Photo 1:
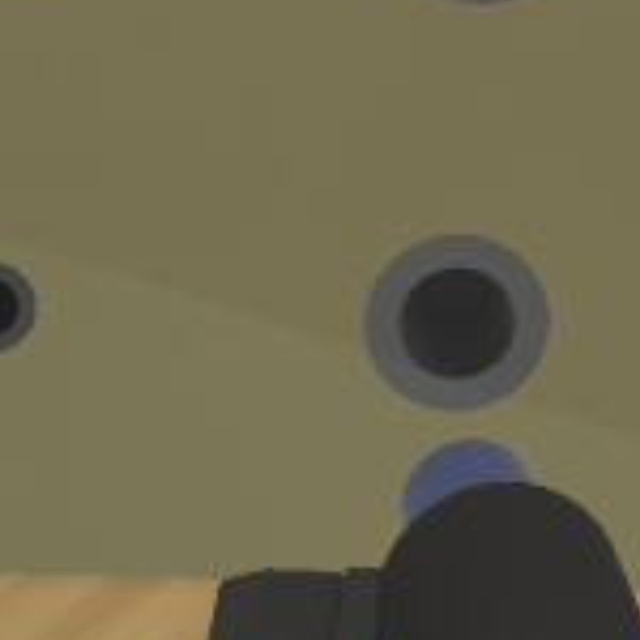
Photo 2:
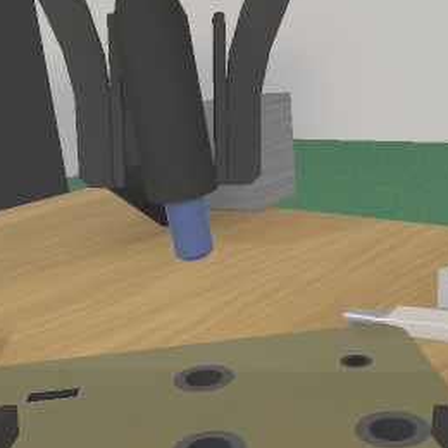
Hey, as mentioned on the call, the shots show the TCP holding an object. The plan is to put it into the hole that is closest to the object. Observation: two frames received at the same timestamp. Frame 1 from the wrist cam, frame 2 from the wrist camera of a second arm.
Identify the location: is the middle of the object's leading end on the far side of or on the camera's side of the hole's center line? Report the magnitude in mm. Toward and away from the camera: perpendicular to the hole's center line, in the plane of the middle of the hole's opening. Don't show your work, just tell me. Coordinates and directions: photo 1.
Camera's side, 0.6 mm
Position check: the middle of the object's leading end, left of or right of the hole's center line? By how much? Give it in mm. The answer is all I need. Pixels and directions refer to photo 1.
Left, 1.3 mm
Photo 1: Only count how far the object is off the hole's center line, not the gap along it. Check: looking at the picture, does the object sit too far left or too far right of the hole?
Too far left
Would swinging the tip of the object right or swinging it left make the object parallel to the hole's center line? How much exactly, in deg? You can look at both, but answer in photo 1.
Right, 4°
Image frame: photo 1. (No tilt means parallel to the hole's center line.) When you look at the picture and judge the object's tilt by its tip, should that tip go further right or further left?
The tip should go further right.
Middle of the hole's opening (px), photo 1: (457, 323)
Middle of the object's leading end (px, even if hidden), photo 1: (465, 494)
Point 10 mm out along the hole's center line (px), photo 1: (465, 376)
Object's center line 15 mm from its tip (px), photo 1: (502, 608)
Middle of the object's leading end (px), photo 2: (195, 256)
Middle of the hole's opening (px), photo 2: (203, 378)
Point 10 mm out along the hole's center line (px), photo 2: (199, 339)
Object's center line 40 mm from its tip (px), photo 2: (157, 63)
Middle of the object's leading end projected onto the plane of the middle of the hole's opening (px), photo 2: (209, 378)
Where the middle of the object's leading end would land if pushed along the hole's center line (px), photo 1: (439, 318)
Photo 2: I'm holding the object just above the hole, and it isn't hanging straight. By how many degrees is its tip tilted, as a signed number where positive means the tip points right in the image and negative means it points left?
4°
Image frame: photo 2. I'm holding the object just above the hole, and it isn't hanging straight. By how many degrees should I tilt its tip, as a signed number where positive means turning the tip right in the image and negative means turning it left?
-4°
